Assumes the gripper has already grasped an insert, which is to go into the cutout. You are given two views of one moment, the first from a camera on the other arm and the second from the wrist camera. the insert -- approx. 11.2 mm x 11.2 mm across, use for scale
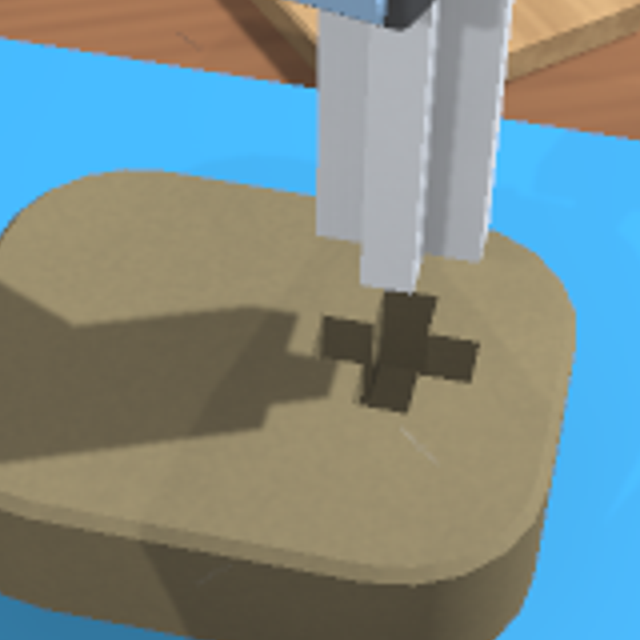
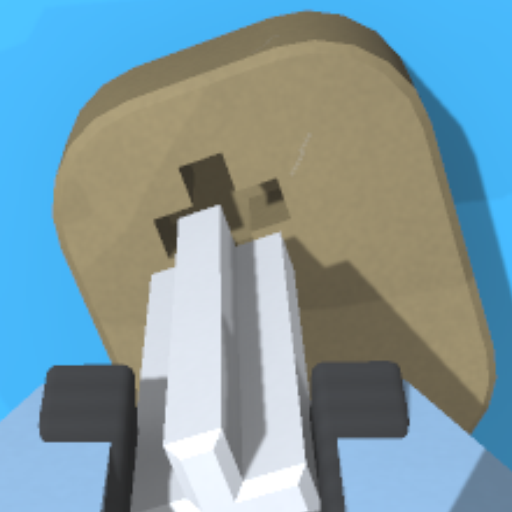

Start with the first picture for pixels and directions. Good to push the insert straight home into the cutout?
Yes. It's lined up and straight, so guide it straight in.
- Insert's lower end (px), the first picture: [402, 239]
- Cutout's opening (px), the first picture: [395, 348]
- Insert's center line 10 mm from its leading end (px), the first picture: [409, 127]
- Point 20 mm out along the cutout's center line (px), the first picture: [408, 142]
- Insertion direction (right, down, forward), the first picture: [-0.03, 0.64, 0.77]
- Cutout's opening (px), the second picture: [222, 219]
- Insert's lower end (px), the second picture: [222, 268]
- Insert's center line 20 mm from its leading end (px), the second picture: [223, 381]
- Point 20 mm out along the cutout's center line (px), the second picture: [222, 313]
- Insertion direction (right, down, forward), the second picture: [0.01, -0.51, 0.86]
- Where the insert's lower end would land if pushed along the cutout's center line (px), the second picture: [222, 219]
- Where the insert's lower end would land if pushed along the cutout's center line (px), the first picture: [395, 348]
